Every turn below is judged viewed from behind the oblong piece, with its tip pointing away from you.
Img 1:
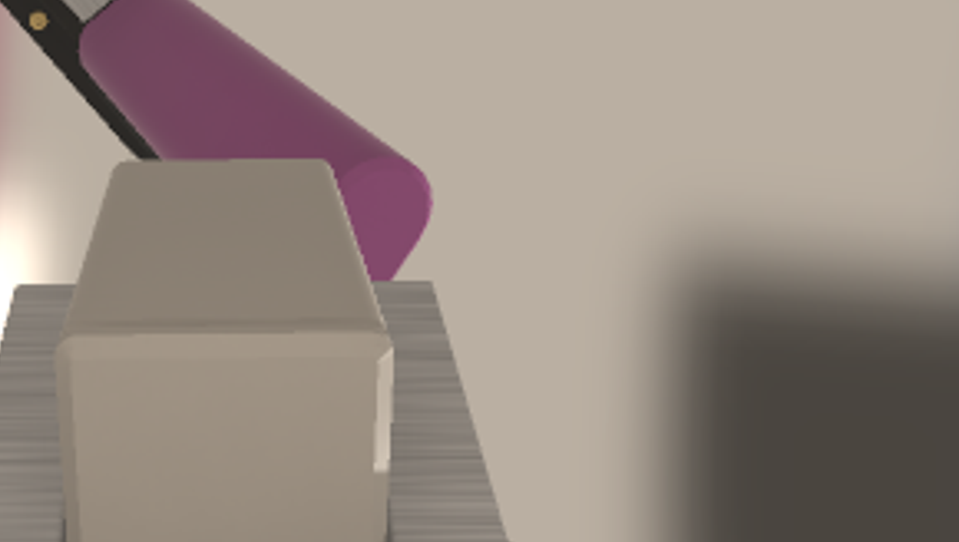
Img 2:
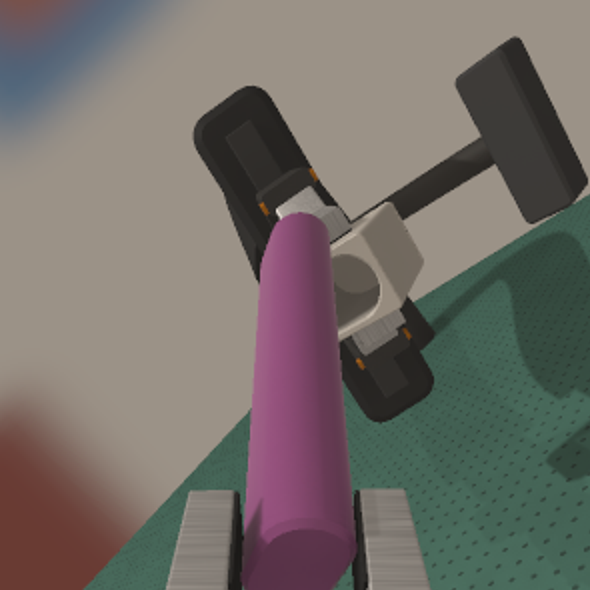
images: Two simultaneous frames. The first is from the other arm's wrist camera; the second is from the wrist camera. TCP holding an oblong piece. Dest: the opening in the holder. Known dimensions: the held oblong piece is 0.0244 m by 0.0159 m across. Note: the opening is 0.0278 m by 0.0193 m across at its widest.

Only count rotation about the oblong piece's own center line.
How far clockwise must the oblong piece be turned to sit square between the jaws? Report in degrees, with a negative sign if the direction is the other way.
-20

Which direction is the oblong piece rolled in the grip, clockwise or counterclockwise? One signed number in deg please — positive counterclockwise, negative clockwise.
-20

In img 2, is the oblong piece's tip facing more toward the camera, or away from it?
Away
